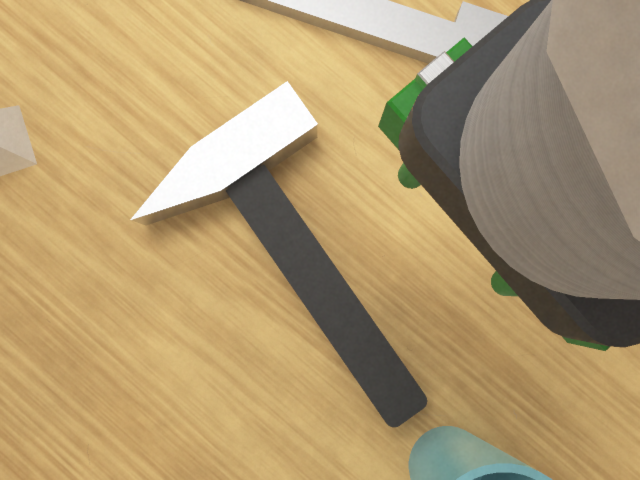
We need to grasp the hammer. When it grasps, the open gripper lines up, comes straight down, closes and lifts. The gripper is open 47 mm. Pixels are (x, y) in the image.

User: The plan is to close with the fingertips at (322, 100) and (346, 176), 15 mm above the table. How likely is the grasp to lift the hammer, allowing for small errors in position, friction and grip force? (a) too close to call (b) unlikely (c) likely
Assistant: b
